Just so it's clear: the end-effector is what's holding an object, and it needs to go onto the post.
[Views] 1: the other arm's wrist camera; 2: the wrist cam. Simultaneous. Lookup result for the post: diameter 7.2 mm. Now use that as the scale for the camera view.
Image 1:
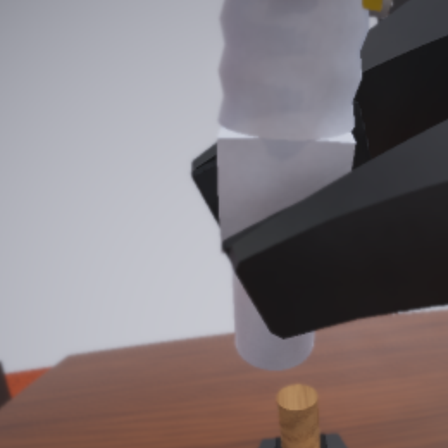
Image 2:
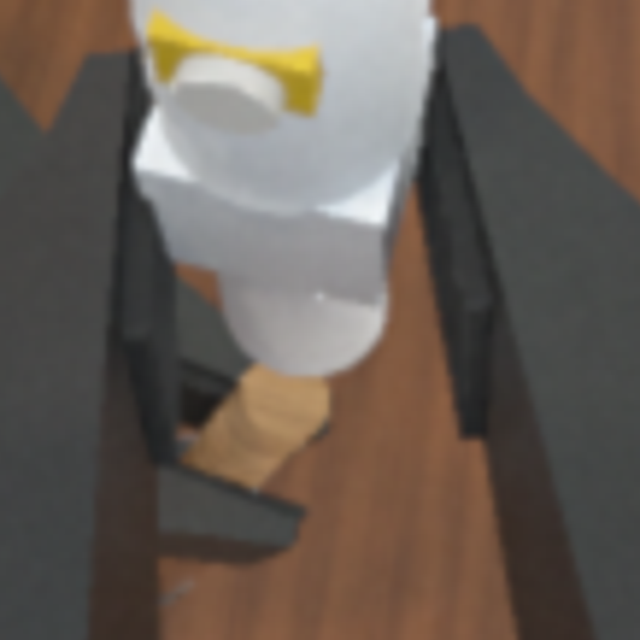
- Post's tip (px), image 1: [297, 396]
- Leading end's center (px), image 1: [274, 341]
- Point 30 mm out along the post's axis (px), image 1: [285, 226]
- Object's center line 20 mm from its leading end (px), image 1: [279, 227]
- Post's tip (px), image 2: [286, 397]
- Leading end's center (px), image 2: [306, 302]
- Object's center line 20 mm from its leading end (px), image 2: [296, 195]
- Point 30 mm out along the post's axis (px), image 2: [406, 261]
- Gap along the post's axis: 13 mm
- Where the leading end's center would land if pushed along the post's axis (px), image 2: [263, 356]
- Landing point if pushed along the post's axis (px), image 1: [281, 407]
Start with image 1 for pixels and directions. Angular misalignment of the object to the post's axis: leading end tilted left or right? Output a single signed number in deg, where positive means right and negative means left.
-5.4
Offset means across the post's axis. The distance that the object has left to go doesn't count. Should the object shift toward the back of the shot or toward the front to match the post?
Toward the back
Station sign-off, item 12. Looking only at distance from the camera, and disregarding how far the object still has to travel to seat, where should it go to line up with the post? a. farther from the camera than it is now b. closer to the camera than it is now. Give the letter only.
a
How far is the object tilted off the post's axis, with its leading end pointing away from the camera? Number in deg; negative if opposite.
16.2
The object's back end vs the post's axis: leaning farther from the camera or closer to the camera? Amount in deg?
16.2° closer
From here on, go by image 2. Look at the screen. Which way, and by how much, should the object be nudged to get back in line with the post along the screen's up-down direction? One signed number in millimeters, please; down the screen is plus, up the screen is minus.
+3 mm
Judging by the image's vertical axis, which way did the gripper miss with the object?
Up
